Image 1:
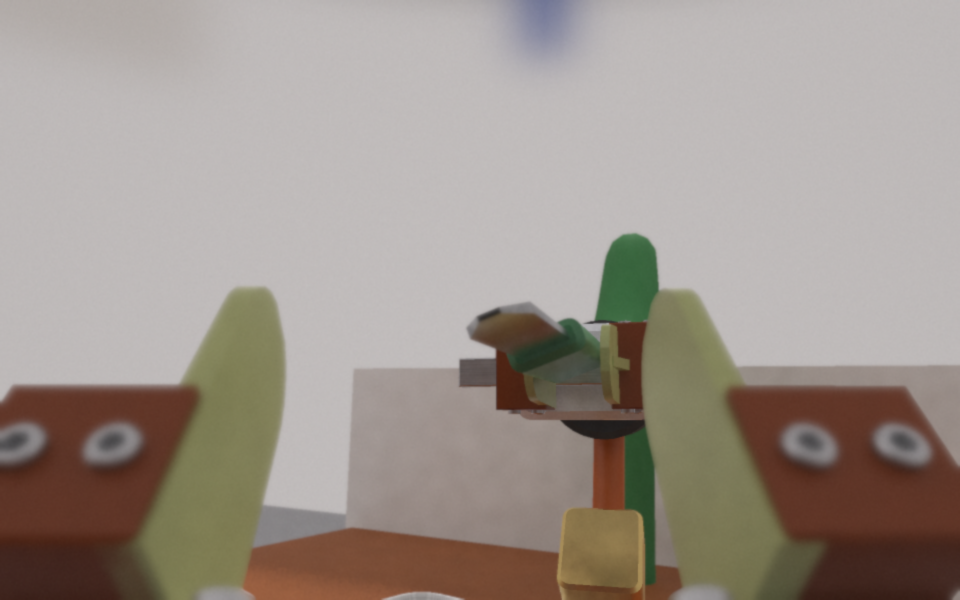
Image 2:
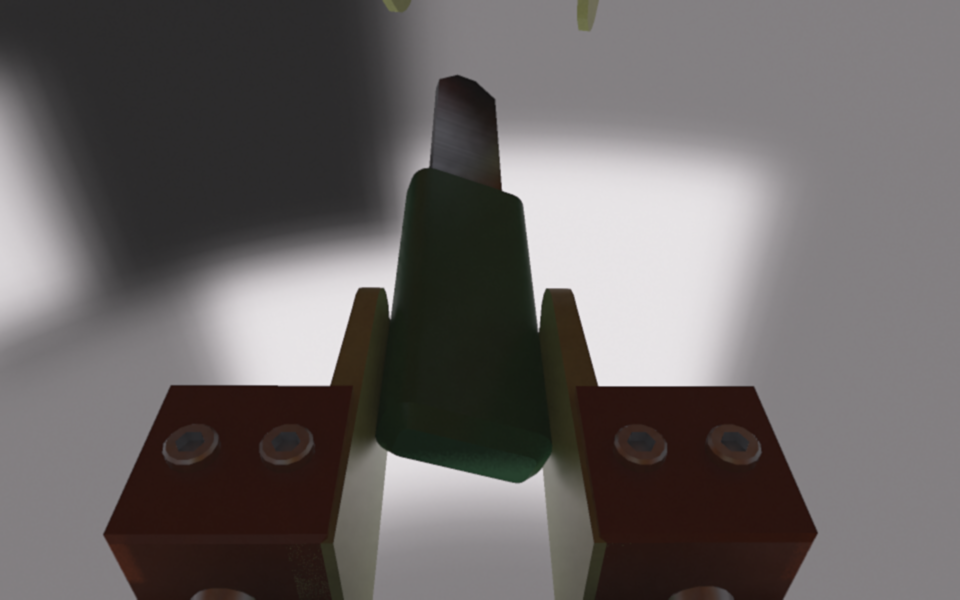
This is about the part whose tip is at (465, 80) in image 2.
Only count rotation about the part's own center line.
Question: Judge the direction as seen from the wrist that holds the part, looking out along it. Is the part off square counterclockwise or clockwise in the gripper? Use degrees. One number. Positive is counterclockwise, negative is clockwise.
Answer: -19.9
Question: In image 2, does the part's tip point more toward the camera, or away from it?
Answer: away
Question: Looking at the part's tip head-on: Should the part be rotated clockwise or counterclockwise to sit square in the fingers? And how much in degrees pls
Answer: clockwise, 19.9 degrees
